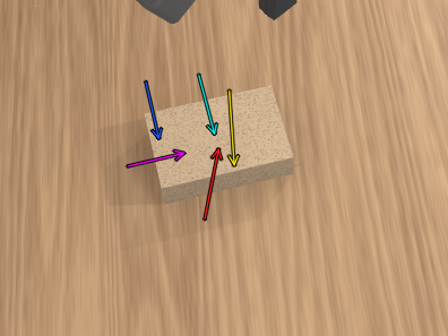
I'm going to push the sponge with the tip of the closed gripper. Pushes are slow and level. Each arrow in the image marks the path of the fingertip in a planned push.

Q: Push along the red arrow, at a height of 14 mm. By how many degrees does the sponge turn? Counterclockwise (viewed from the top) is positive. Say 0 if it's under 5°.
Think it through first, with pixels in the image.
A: The push goes from [204, 219] to [218, 149].
In the image, it goes mostly up.
The center of mass is at [218, 144].
The push's line passes through the center of mass.
Pushing up, through the center of mass, slides it with almost no turn.
Answer: 0
